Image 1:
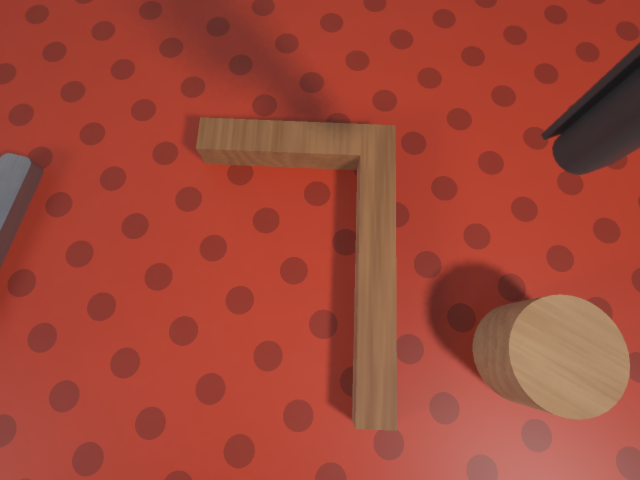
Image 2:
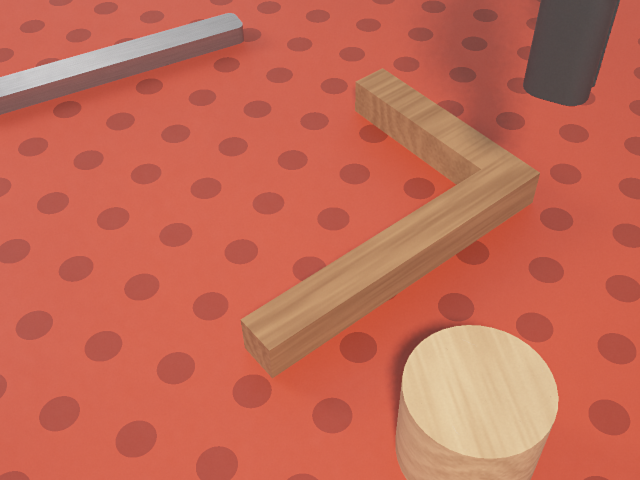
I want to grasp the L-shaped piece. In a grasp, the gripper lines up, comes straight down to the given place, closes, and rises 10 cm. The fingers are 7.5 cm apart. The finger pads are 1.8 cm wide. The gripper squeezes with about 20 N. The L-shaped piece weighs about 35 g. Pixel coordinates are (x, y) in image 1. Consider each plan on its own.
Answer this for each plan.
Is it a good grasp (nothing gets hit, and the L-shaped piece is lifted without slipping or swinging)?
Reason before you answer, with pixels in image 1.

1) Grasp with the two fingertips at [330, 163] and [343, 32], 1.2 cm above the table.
Way in: clear.
The fingers overlap it by 0.4 cm from their tips.
Width at the pads: 1.6 cm
Once gripped, the pads press on it head-on.
Weight: about 35 g
Center of mass: [338, 219], 3.8 cm horizontally from the middle of where it's gripped
The pads can hold that.
Answer: Yes

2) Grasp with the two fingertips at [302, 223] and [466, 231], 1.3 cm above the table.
Way in: clear.
The fingers overlap it by 0.3 cm from their tips.
Width at the pads: 1.5 cm
Once gripped, the pads press on it head-on.
Weight: about 35 g
Center of mass: [338, 219], 1.8 cm horizontally from the middle of where it's gripped
The pads can hold that.
Answer: Yes

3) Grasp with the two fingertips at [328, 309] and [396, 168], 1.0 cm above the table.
Way in: a finger hits the L-shaped piece at [389, 156].
Answer: No
